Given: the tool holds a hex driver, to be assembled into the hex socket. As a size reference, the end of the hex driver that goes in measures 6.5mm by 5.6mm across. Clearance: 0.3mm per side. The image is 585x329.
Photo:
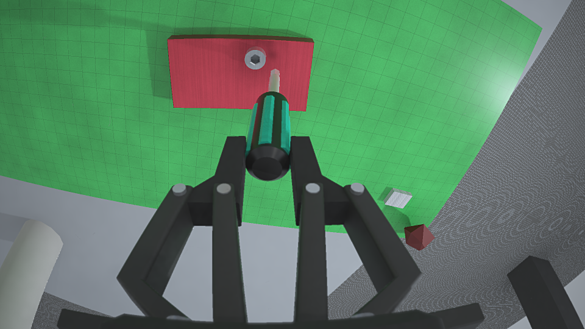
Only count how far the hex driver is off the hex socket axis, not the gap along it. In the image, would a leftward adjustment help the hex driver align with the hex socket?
Yes
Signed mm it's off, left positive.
-14 mm
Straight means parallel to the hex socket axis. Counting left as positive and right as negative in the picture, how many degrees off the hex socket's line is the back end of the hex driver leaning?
3°
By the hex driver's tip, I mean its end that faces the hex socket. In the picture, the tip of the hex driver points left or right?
right
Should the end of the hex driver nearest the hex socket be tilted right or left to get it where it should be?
left
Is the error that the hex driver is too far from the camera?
Yes
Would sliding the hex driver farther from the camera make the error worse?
Yes
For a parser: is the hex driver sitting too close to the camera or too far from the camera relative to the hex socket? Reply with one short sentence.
It is too far from the camera.
